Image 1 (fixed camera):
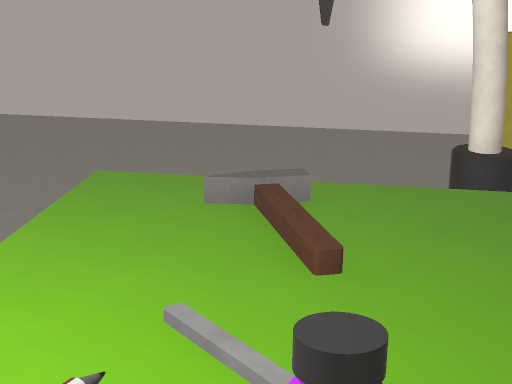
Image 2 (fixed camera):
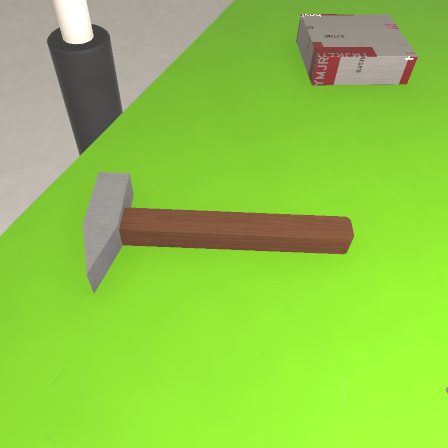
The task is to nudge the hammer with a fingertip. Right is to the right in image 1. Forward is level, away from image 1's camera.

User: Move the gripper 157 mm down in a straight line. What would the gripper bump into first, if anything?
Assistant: Nothing
